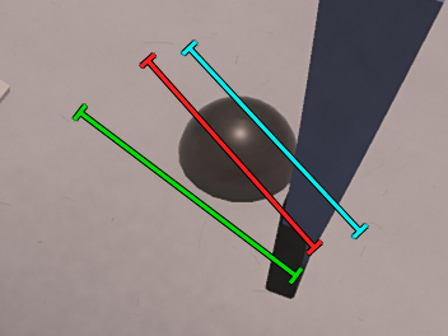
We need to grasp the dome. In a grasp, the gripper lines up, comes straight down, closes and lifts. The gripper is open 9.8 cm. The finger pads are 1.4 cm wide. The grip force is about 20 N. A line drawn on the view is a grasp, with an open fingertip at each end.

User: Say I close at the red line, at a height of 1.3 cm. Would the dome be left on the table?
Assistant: Yes.
